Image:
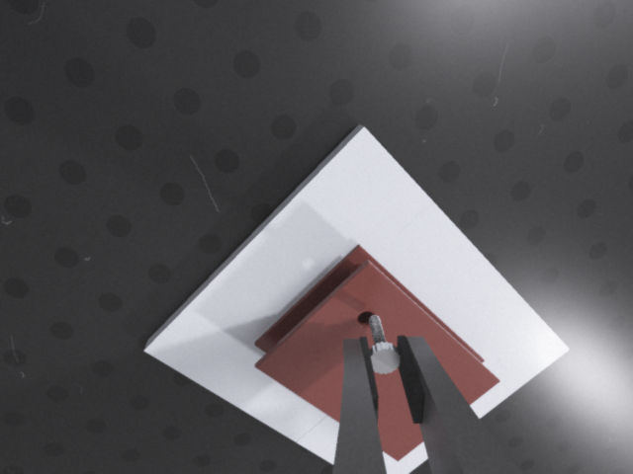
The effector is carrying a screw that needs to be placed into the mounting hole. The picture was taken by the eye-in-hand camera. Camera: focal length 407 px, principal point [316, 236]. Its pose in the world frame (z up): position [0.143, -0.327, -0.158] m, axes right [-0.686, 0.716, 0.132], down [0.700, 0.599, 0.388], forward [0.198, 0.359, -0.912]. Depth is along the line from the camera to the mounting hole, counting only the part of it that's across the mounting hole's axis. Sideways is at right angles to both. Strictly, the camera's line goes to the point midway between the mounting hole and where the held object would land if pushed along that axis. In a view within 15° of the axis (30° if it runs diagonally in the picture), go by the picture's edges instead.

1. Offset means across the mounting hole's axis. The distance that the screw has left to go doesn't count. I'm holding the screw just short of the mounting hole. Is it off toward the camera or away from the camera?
It's off toward the camera.
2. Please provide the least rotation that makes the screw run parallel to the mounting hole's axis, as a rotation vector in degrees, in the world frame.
[-5, -5, 0]
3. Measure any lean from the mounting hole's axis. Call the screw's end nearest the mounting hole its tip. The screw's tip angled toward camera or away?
away
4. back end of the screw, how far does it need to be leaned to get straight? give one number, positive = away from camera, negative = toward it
+3°
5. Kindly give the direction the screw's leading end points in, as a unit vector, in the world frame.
[-0.08, 0.09, -0.99]
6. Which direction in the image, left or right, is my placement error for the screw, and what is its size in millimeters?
Right, 2.0 mm
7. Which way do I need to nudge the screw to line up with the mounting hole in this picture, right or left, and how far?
Left, 2.0 mm
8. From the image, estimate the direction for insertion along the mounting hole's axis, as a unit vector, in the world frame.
[0.00, 0.00, -1.00]
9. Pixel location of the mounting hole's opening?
[366, 319]
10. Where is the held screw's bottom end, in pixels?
[374, 319]
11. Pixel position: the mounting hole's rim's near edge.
[363, 313]
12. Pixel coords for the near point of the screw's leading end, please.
[372, 315]
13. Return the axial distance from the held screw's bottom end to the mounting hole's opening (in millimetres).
2.3
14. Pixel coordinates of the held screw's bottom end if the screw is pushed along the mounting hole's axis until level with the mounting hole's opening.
[372, 314]
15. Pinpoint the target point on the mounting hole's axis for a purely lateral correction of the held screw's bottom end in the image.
[368, 324]
